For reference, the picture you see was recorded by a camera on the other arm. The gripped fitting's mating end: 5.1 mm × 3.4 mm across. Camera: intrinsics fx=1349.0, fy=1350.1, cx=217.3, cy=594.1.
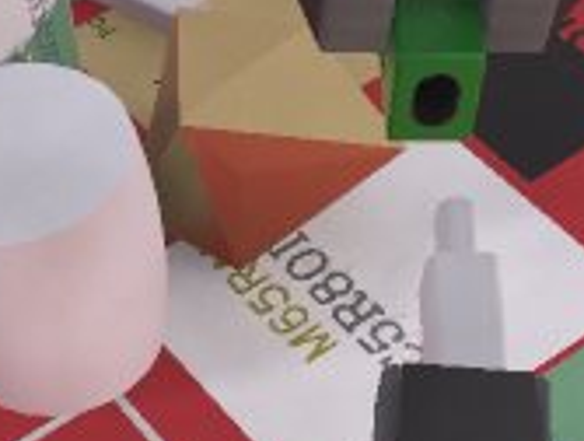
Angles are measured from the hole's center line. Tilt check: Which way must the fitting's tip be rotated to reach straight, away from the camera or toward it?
The tip must be rotated 11° away from the camera.
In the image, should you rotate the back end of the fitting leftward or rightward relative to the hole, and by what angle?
Rightward, 2°
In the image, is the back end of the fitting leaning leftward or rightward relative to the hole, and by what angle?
Leftward, 2°
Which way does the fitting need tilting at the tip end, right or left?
Left
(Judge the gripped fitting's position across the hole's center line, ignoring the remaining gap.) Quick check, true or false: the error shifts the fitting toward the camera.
False
